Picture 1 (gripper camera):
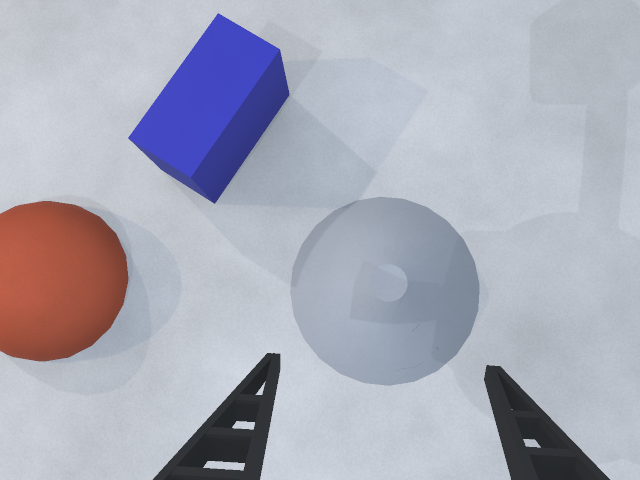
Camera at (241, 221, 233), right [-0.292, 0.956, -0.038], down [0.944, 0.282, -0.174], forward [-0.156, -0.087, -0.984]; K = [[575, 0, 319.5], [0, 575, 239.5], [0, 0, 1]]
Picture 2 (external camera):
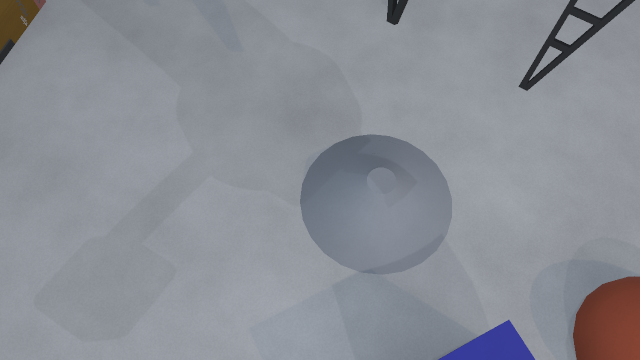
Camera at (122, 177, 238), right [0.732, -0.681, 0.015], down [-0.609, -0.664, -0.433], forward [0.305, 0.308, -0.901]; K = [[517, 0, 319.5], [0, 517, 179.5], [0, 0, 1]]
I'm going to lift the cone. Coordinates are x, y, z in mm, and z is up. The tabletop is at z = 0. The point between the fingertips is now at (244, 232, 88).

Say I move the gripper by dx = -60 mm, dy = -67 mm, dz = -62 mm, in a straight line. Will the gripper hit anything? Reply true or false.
true
